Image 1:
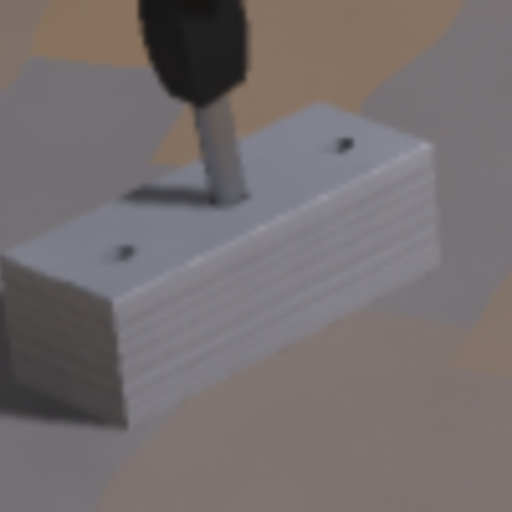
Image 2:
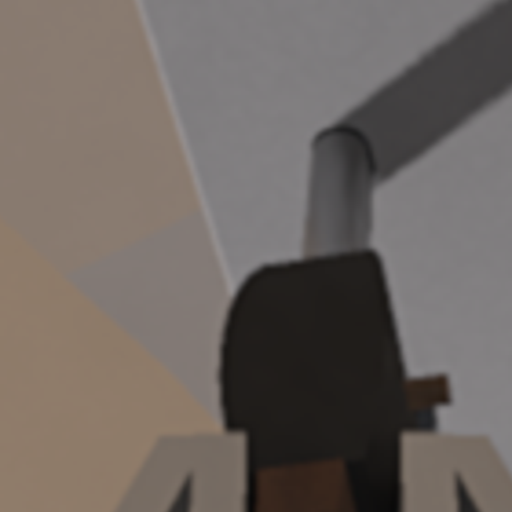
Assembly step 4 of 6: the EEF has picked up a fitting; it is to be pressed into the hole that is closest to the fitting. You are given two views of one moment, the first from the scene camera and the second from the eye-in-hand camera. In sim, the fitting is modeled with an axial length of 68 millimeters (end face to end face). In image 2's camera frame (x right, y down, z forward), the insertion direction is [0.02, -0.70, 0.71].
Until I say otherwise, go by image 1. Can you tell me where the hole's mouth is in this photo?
(229, 199)
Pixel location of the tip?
(229, 196)
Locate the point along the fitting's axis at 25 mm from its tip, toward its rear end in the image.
(195, 31)
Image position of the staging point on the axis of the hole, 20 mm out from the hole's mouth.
(216, 61)
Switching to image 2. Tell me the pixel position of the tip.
(342, 169)
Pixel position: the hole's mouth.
(344, 164)
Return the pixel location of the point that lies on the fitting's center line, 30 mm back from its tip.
(322, 466)
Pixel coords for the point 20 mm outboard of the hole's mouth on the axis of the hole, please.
(340, 385)
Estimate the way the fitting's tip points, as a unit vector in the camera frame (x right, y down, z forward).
[0.04, -0.60, 0.80]
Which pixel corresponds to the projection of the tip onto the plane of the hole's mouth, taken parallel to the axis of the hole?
(342, 164)
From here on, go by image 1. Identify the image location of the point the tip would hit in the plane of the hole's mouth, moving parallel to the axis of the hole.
(230, 199)
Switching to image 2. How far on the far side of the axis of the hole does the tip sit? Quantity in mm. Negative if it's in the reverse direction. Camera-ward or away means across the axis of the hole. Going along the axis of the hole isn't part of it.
0
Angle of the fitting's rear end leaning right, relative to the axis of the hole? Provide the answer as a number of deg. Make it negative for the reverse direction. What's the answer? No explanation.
-1
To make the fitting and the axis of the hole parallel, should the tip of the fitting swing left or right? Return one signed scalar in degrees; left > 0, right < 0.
+1
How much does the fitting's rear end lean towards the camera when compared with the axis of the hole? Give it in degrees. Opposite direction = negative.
+7
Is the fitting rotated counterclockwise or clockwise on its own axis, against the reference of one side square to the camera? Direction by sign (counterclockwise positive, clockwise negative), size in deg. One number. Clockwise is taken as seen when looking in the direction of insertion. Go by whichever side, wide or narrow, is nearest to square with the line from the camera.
+14
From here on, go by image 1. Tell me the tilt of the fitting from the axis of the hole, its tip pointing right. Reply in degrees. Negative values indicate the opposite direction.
+6
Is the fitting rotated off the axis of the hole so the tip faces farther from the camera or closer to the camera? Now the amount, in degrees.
farther, 5°
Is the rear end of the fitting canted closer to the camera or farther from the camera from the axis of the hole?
closer
